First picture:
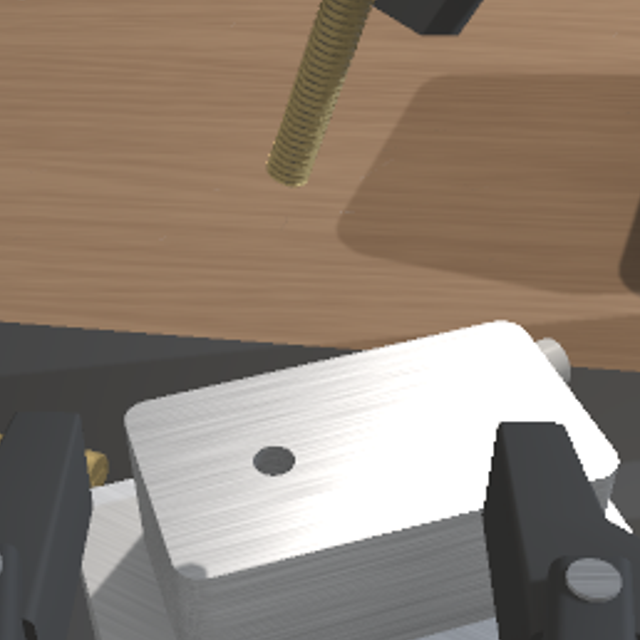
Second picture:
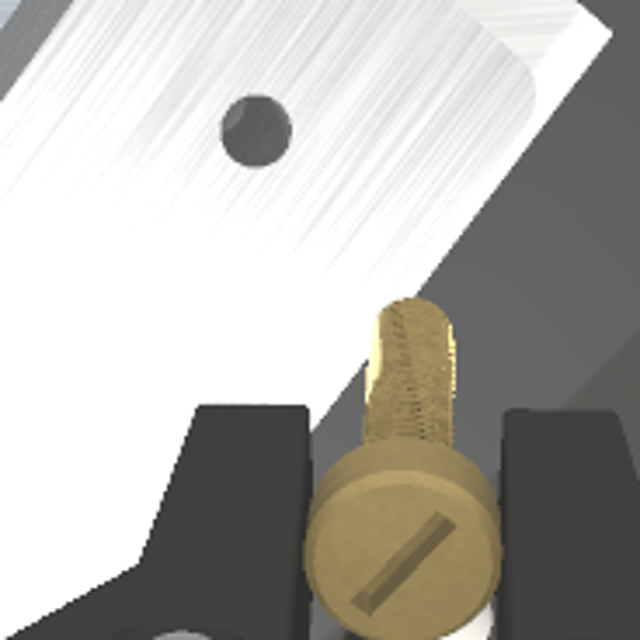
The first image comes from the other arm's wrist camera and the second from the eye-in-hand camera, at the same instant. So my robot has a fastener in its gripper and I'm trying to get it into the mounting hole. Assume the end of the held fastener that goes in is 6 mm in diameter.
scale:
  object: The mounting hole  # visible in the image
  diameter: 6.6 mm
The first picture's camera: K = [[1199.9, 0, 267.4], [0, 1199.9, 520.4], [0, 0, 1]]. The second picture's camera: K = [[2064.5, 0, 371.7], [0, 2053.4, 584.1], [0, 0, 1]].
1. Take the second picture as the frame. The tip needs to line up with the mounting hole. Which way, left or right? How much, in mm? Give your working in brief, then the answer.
Tip at (412, 334), mounting hole at (256, 131)
Gap along the axis ≈ 44.8 mm
Pushed straight in, it lands at (278, 222)
Its miss has a component of 20.9 px right
Scale that way ≈ 10.77 px/mm
Offset = 20.9 / 10.77 = 1.9 mm
Final answer: Left, 1.9 mm
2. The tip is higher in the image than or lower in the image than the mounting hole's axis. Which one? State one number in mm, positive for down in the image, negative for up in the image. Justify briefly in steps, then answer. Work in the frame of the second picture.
Tip at (412, 334), mounting hole at (256, 131)
Gap along the axis ≈ 44.8 mm
Pushed straight in, it lands at (278, 222)
Its miss has a component of 91.8 px down in the image
Scale that way ≈ 11.0 px/mm
Offset = 91.8 / 11.0 = 8.3 mm
Final answer: +8.3
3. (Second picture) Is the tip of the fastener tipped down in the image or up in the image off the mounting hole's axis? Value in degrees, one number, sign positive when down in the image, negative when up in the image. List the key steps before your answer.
Tip at (412, 334)
30 mm back along its center line: (404, 520)
If it were straight, that would be at (550, 450)
The difference has a component of 67.1 px down in the image
At about 16.02 px/mm, that's 67.1 / 16.02 = 4.2 mm
Its rear end leans asin(4.2 / 30) = 8° that way, so its tip points up in the image
Final answer: -8
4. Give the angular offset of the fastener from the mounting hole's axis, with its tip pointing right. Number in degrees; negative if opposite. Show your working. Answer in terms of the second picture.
Tip at (412, 334)
30 mm back along its center line: (404, 520)
If it were straight, that would be at (550, 450)
The difference has a component of 137.6 px left
At about 16.19 px/mm, that's 137.6 / 16.19 = 8.5 mm
Its rear end leans asin(8.5 / 30) = 16° that way, so its tip points right
Final answer: +16
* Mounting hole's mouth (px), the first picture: (274, 460)
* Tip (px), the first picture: (286, 174)
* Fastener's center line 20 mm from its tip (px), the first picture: (335, 34)
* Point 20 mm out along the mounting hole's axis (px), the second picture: (306, 165)
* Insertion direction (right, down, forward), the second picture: [-0.26, -0.34, 0.91]
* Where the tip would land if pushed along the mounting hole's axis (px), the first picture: (293, 425)
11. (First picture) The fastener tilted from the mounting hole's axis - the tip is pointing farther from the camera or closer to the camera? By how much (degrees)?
Farther, 3 degrees
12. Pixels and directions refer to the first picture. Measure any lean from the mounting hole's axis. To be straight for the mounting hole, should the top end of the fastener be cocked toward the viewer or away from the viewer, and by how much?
Away from the viewer, 3°
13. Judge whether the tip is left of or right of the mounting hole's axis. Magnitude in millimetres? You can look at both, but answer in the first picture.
Right, 3.2 mm
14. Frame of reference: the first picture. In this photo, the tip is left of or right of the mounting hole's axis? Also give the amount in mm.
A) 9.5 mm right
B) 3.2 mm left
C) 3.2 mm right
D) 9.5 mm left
C
